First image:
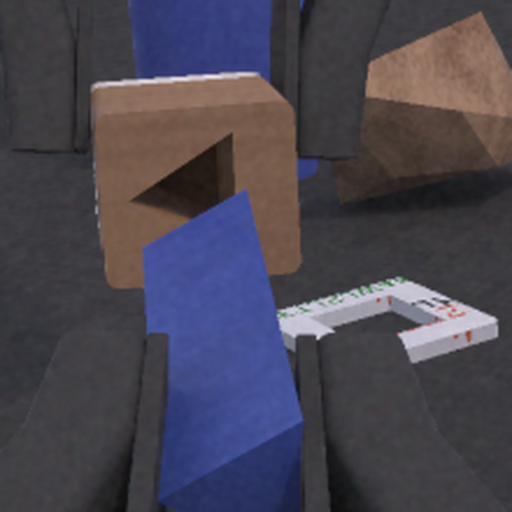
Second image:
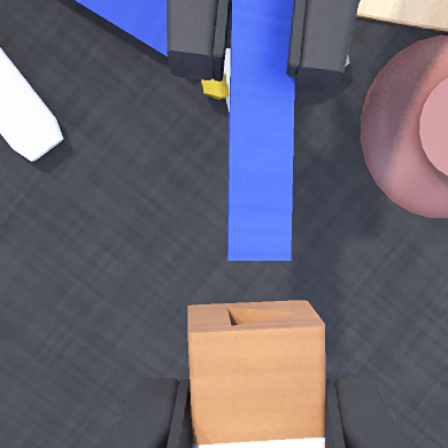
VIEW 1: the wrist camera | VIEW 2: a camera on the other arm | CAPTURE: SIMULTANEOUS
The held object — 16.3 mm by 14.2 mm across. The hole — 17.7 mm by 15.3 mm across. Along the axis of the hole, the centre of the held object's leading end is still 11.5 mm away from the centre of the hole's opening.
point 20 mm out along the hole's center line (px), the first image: [216, 229]
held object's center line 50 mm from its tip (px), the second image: [252, 31]

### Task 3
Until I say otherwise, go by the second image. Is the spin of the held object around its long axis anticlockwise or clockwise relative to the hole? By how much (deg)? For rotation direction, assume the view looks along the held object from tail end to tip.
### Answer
clockwise, 2°
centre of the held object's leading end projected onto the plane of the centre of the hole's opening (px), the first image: [202, 224]
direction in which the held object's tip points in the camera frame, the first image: [-0.11, -0.34, 0.93]
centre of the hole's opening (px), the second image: [252, 315]

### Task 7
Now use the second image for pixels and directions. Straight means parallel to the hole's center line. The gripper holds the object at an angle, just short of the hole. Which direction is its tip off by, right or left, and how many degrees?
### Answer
Left, 3 degrees

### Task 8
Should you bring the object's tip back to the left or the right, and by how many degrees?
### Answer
The right, 3°

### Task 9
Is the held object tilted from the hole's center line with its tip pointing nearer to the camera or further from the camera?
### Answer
nearer
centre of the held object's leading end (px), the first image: [211, 245]
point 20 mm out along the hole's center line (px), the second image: [249, 224]
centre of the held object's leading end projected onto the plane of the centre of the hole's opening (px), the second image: [250, 310]
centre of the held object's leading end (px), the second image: [248, 260]

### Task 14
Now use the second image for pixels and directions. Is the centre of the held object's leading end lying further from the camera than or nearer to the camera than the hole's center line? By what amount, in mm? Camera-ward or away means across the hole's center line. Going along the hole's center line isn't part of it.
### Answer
further, 4 mm

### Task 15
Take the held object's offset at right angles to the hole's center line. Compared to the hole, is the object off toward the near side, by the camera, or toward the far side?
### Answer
Toward the far side, 4 mm.
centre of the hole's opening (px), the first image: [200, 195]
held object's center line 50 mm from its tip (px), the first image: [243, 433]
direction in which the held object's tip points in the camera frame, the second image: [-0.02, 1.00, 0.06]

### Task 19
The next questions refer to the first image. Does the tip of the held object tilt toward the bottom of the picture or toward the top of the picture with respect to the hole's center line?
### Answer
up

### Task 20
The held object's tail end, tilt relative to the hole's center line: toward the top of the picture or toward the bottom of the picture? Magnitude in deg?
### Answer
down, 8°

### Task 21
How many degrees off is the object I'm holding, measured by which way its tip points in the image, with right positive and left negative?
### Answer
3°

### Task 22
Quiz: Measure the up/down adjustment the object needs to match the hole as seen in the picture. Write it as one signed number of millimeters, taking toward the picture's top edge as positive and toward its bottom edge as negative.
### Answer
+4 mm
